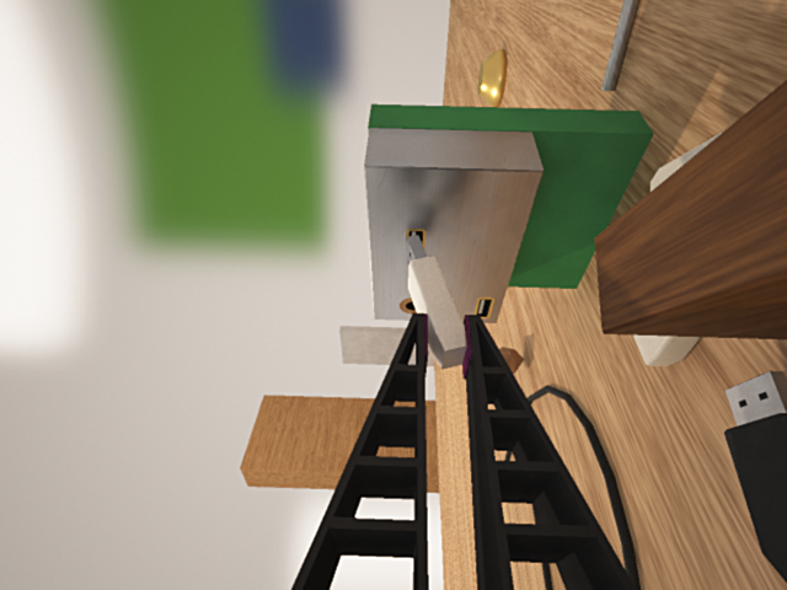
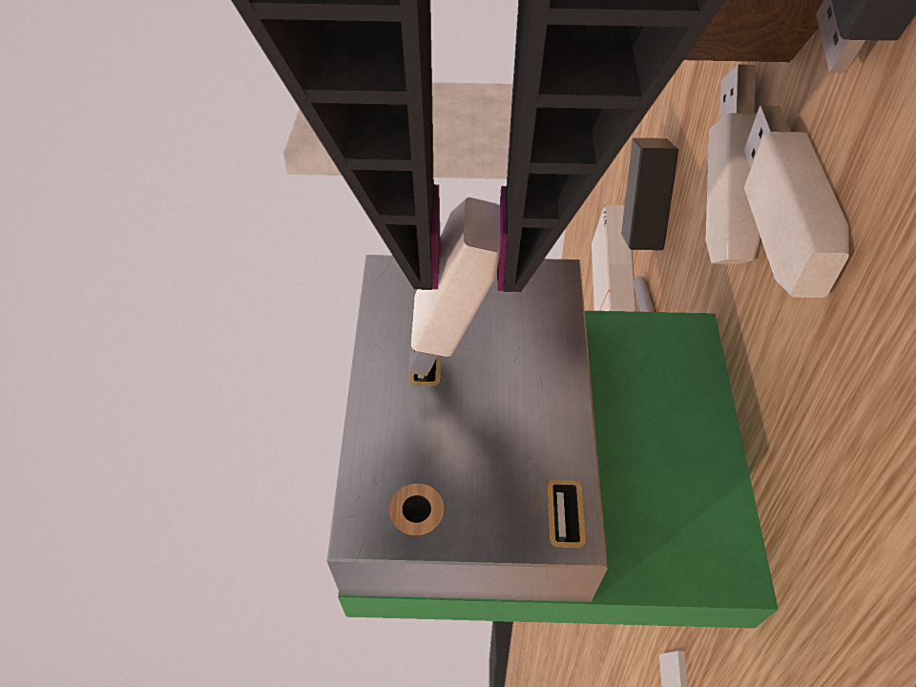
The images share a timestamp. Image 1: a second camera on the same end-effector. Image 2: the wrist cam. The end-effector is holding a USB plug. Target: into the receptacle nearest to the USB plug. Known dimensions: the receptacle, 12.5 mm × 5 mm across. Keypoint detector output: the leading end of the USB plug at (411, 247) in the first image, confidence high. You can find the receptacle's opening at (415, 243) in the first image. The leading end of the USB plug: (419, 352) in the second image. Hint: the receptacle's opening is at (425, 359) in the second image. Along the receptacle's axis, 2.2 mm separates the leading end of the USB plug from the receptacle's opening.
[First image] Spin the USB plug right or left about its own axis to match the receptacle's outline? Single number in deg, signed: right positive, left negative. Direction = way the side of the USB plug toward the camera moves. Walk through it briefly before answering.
Across its tip, its midline runs from (405, 248) to (417, 246)
Matched to the receptacle, that would run from (405, 248) to (417, 246)
So it's rolled about 0°
Answer: 0
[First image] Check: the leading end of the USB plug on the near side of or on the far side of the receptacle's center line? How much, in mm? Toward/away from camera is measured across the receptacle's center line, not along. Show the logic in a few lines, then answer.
The first image: tip at (411, 247), receptacle at (415, 243)
The second image: tip at (419, 352), receptacle at (425, 359)
Let g be the gap along the axis, d the offset away from the first image's camera, and s the offset to the right in the first image
s ≈ -1.4 mm
In the first image it looks 1.3 mm out along the axis: 0.7 g + 0.72 d = 1.3
In the second image it looks 1.6 mm out along the axis: 0.56 g - 0.83 d - 0.06 s = 1.6
Solving: g = 2.2 mm, d = -0.3 mm
Answer: near side, 0.3 mm
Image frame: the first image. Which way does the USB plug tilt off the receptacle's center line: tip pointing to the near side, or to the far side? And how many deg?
near side, 3°
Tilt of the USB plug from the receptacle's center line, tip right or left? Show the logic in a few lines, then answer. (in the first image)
Tip at (411, 247)
30 mm back along its center line: (437, 313)
If it were straight, that would be at (410, 313)
The difference has a component of 26.8 px right
At about 3.13 px/mm, that's 26.8 / 3.13 = 8.6 mm
Its back end leans asin(8.6 / 30) = 17° that way, so its tip points left
Answer: left
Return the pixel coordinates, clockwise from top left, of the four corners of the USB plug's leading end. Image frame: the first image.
(406, 236), (418, 234), (416, 257), (405, 259)
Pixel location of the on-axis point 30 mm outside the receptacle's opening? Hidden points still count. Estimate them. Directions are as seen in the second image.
(421, 275)
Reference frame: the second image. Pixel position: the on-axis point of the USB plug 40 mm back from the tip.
(471, 246)
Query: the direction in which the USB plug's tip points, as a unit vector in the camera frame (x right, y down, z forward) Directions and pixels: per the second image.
[-0.29, 0.51, 0.81]
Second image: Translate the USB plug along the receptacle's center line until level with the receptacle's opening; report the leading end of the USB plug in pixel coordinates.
(419, 357)
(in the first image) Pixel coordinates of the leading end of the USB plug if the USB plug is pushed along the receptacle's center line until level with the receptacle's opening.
(411, 243)
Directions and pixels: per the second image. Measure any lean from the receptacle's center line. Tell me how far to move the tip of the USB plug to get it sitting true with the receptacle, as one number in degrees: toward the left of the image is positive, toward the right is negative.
-16°
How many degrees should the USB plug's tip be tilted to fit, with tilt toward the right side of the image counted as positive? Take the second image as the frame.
16°
